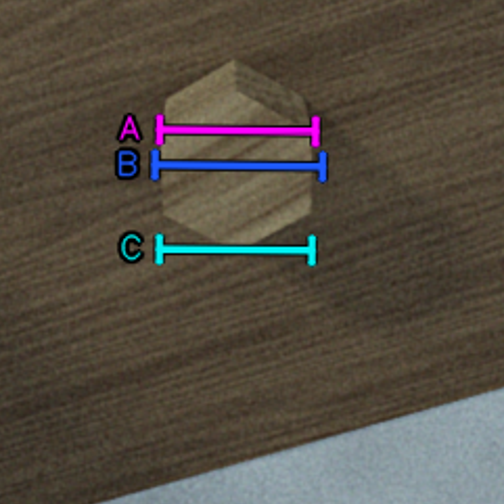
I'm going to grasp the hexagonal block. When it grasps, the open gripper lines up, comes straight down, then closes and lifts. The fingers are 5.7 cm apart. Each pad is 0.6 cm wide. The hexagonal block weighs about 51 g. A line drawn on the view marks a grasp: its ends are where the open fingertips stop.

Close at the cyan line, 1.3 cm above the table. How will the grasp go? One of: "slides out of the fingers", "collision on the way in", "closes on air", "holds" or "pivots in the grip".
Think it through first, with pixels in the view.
Open fingertips: (159, 249) and (311, 250)
Way in: clear.
Between the pads: nothing. They close 1.0 cm to the side of it.
Answer: closes on air
